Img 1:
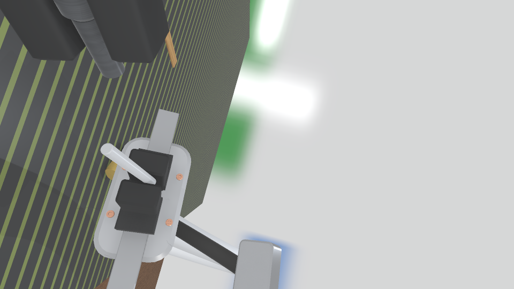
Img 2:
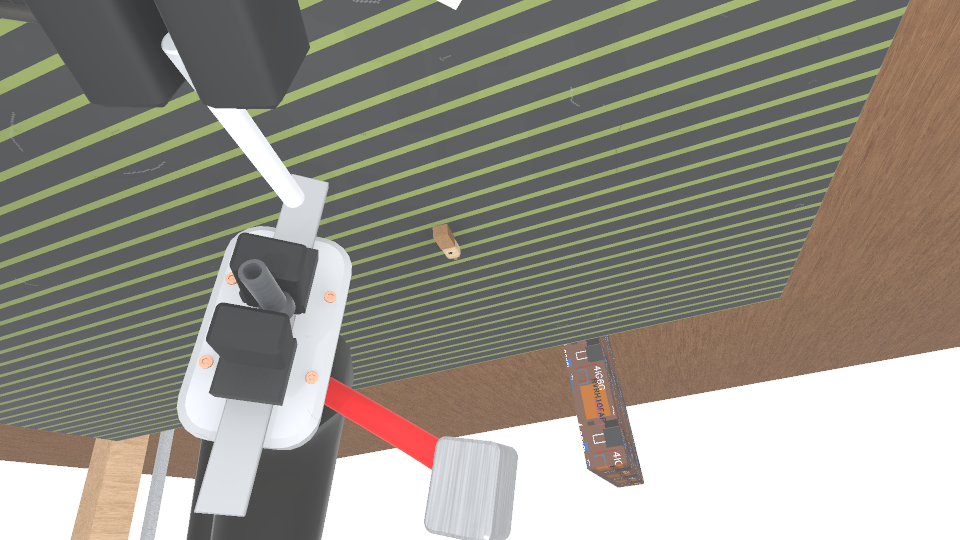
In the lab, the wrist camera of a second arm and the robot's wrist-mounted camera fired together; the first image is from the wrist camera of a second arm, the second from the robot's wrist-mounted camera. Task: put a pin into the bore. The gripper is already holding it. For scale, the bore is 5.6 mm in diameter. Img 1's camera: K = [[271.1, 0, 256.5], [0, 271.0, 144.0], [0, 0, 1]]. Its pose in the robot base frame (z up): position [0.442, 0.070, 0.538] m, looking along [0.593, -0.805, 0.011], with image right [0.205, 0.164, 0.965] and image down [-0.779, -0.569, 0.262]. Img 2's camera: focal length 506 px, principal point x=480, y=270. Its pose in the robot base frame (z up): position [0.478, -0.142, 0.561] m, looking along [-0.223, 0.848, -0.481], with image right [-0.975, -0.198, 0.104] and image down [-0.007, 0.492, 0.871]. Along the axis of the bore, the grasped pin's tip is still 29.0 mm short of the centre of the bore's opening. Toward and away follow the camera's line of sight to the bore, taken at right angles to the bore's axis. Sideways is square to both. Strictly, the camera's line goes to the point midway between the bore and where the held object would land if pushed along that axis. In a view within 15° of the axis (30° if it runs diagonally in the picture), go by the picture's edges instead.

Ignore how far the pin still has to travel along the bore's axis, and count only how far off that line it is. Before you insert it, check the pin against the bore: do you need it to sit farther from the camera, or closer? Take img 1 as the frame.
Farther
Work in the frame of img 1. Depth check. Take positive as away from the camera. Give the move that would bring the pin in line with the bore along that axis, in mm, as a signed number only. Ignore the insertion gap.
+8
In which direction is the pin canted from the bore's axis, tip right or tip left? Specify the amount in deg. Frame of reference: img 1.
left, 8°
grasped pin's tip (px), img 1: x=106, y=148
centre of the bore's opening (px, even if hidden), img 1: x=113, y=69
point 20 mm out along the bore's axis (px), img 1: x=129, y=103
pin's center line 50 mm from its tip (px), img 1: x=150, y=181
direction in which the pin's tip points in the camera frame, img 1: [-0.02, -0.40, -0.91]
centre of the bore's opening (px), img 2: x=252, y=271
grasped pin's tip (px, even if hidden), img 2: x=294, y=199
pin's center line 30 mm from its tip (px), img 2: x=239, y=124
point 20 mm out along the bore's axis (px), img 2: x=227, y=235
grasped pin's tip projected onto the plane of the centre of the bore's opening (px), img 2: x=318, y=255
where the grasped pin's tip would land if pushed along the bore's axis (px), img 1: x=72, y=107
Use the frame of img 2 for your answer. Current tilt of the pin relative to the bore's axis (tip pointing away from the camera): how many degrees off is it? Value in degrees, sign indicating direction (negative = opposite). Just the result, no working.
+2
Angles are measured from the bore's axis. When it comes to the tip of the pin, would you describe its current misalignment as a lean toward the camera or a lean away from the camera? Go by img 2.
Away
